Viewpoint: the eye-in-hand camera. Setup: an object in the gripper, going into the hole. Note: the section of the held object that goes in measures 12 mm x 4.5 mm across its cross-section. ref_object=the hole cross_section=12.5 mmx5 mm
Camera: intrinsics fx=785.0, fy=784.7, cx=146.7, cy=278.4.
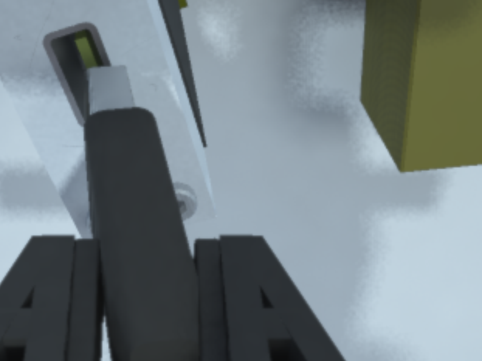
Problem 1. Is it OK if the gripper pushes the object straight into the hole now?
No. Swing the object's tail end 4.6° left, pivoting on its tip. Twist it 16.6° counterclockwise, as seen from its tail end. Move the object 2.4 mm left and 1.8 mm toward the camera. Then push it straight in.
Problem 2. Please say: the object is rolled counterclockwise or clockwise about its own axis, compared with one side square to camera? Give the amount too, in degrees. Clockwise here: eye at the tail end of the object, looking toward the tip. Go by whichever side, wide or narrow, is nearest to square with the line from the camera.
Clockwise, 7.2°
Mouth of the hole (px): (87, 78)
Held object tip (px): (108, 109)
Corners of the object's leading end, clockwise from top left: (86, 67), (125, 63), (128, 147), (92, 150)
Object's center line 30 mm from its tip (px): (145, 292)
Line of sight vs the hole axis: 32.4°
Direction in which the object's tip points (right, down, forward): [-0.15, -0.72, 0.67]
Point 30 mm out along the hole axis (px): (92, 250)
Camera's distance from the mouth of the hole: 9.9 cm
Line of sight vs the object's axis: 35.1°
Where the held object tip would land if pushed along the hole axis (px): (107, 90)
